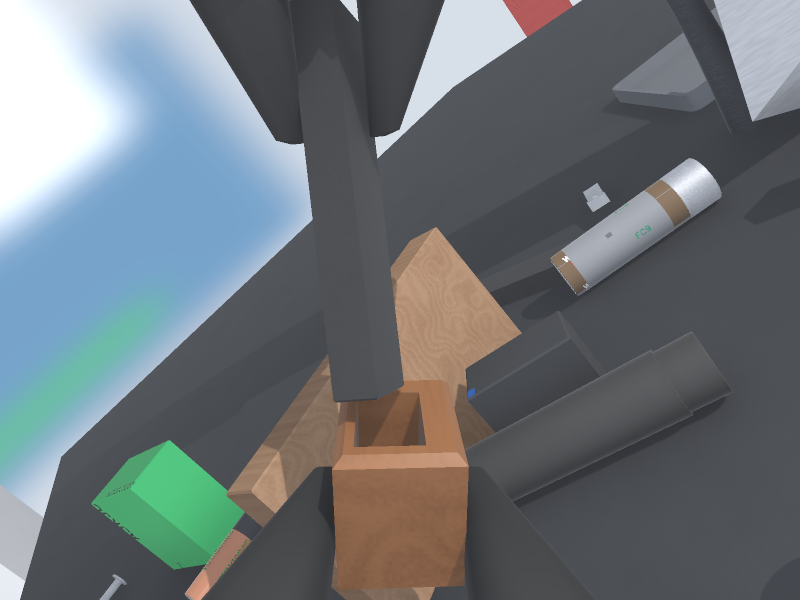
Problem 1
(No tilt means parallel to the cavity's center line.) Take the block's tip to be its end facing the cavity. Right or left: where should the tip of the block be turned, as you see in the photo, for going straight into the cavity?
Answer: left

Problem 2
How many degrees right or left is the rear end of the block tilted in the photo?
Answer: 6° left.

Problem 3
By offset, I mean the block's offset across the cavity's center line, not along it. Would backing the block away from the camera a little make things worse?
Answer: Yes

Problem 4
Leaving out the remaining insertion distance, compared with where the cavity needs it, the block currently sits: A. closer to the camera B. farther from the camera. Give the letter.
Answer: B

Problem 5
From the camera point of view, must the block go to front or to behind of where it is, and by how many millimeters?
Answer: To front, 4.1 mm

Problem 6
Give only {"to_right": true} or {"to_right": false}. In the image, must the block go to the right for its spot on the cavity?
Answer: {"to_right": true}

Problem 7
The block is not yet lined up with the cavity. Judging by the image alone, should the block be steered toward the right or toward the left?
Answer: Toward the right

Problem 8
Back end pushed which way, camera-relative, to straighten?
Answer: Toward the camera.
